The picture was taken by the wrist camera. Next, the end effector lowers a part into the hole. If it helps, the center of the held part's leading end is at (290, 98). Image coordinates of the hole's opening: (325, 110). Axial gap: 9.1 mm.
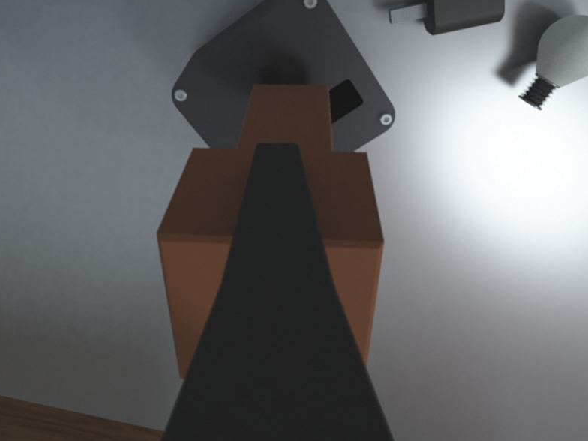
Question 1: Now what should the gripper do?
Tilt the part's rear end 4 degrees right and 4 degrees towards the camera, pivoting on its tip. Twist it 35 degrees counterclockwise, as seen from its rear end. Shift the part 13.5 mm right and 11.3 mm away from the camera. Then guide it straight in.
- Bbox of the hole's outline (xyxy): [286, 77, 365, 141]
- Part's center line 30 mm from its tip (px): (287, 131)
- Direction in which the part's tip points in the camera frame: [0.06, -0.52, 0.85]
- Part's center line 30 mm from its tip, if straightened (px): (292, 125)
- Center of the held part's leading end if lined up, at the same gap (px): (327, 118)
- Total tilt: 5 degrees
